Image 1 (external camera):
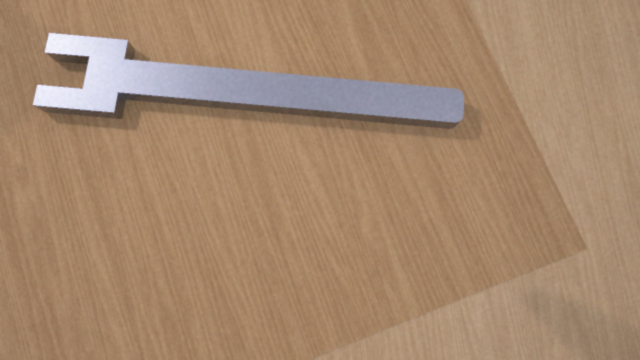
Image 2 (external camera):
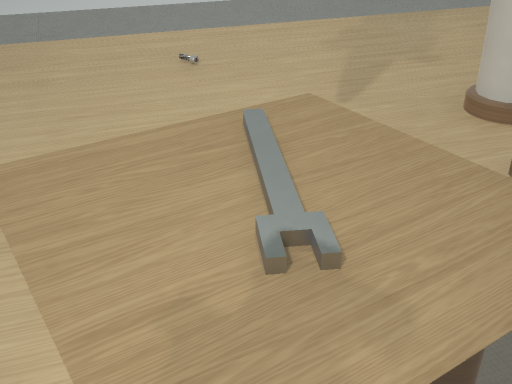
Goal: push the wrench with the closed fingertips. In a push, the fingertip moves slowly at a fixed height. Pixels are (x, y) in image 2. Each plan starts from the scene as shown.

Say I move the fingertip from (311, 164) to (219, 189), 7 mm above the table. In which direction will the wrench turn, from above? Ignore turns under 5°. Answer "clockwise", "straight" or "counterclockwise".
counterclockwise

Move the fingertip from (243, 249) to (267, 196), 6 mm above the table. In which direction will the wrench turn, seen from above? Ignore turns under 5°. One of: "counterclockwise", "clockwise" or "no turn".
no turn

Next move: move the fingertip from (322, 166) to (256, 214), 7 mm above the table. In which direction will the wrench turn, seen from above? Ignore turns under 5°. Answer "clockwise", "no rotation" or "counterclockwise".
clockwise
